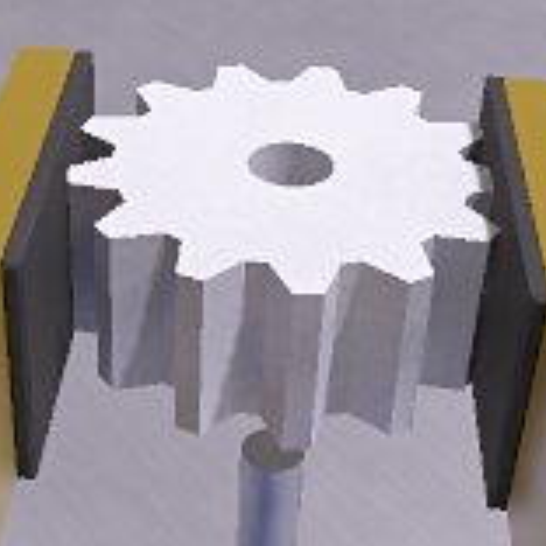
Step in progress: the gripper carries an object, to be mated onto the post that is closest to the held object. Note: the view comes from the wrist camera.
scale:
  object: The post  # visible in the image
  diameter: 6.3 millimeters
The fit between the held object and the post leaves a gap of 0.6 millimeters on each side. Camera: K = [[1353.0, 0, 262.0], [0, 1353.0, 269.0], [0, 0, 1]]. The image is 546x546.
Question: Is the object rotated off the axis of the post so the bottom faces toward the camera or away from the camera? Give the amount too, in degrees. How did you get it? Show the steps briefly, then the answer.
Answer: If it were straight, the object would be seen about 54° from end-on
It's seen about 54° from end-on
Its back end leans 54 - 54 = 0°
Final answer: 0°
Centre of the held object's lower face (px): (280, 308)
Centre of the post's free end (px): (273, 449)
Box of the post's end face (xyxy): [241, 428, 305, 471]
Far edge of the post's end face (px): (274, 428)
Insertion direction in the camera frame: [-0.05, 0.82, 0.57]
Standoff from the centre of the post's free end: 16.9 mm
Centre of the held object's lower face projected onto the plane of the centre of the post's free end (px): (271, 445)
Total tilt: 0°
